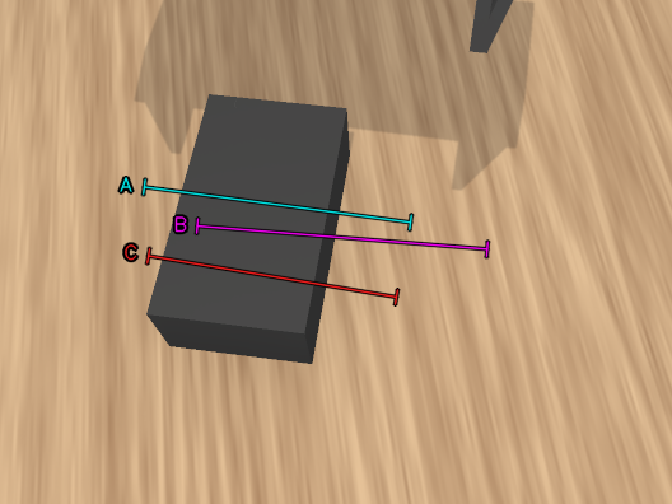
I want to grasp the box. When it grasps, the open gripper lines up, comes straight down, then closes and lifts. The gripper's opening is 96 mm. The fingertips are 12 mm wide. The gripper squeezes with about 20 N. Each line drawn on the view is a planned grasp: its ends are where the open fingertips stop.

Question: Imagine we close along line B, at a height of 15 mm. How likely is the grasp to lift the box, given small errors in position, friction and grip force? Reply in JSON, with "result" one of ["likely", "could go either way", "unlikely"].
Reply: {"result": "unlikely"}
